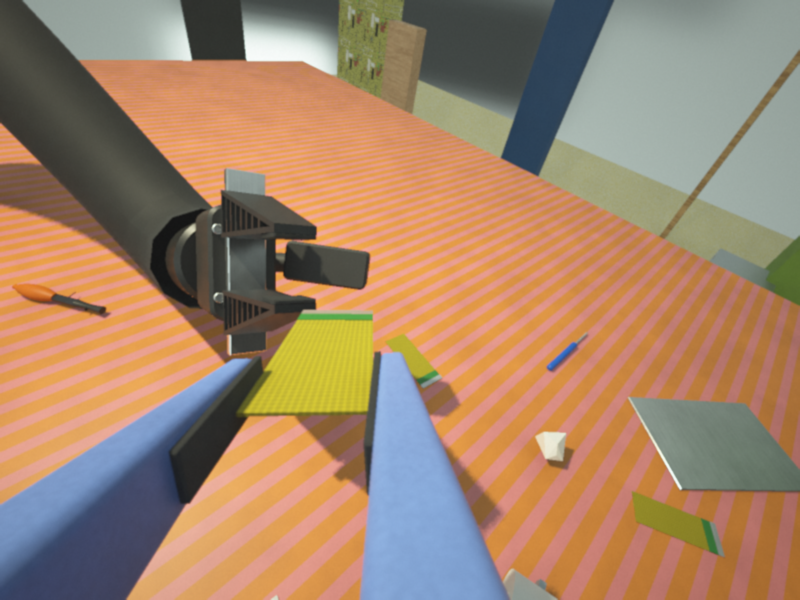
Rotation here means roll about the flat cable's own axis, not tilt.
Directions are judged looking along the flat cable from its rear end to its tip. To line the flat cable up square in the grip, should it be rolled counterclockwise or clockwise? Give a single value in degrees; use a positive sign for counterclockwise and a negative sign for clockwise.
3
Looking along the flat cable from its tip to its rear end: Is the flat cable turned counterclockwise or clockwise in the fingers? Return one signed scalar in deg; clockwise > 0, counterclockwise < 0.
-3
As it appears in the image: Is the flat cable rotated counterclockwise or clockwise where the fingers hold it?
clockwise
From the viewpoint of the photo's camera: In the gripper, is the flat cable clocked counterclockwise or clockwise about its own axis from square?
clockwise
